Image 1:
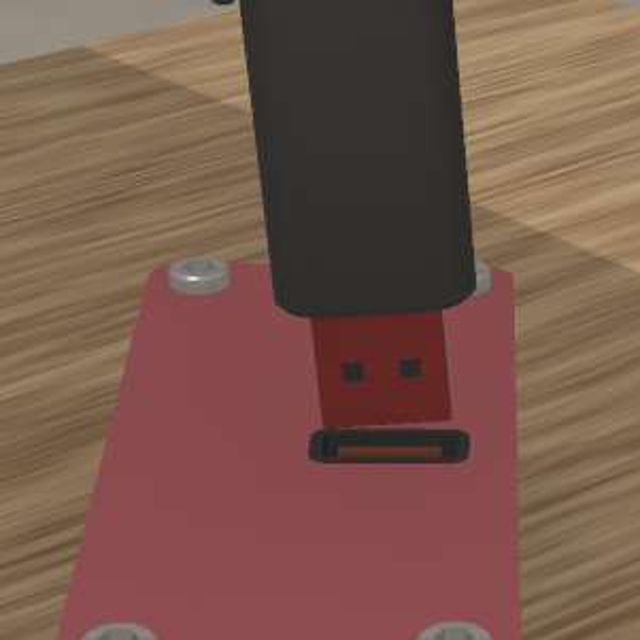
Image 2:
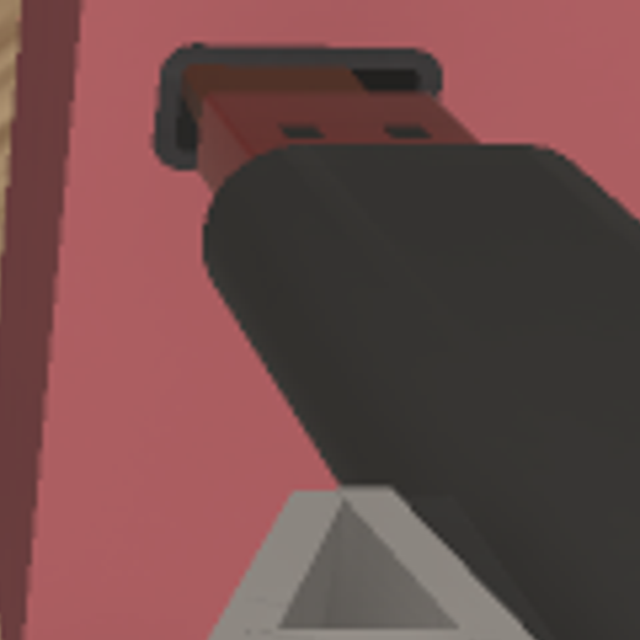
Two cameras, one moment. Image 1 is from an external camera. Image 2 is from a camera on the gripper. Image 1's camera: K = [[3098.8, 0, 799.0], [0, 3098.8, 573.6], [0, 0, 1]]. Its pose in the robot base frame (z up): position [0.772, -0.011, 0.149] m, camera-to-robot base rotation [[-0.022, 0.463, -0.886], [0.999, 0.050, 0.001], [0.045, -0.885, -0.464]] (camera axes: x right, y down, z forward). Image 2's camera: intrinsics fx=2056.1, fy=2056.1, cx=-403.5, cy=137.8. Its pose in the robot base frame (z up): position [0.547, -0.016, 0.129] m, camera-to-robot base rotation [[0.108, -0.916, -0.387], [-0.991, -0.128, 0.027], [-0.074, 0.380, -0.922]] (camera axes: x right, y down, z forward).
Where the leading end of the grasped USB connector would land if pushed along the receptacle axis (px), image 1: (388, 446)
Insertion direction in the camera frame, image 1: [-0.04, 0.88, 0.46]
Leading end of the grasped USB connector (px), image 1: (388, 415)
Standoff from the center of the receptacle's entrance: 3.2 mm
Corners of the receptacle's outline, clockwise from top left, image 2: (183, 64), (421, 69), (407, 156), (173, 150)
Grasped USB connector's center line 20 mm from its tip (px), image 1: (367, 215)
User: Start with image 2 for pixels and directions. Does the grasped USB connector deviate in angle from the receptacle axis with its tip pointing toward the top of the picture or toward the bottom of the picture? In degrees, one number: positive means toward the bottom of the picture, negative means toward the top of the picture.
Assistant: 0
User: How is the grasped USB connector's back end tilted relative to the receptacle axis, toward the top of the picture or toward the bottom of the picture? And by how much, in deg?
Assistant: 0°
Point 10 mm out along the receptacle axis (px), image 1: (387, 348)
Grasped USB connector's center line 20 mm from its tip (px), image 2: (458, 302)
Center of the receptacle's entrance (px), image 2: (295, 110)
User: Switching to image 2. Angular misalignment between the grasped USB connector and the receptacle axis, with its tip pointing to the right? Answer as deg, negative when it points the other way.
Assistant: -4
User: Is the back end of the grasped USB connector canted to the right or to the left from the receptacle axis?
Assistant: Right
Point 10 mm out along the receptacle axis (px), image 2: (344, 184)
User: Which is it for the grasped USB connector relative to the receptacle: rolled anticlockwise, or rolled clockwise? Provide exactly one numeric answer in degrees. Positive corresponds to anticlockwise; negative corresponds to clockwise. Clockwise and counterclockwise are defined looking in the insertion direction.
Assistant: 0
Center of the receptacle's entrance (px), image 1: (389, 446)
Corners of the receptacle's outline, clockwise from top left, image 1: (323, 434), (457, 434), (456, 457), (320, 457)
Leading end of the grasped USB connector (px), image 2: (312, 131)
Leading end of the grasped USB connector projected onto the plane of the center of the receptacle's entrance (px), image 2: (297, 109)
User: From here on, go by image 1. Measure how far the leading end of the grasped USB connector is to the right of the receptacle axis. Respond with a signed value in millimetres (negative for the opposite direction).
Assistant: -0.1
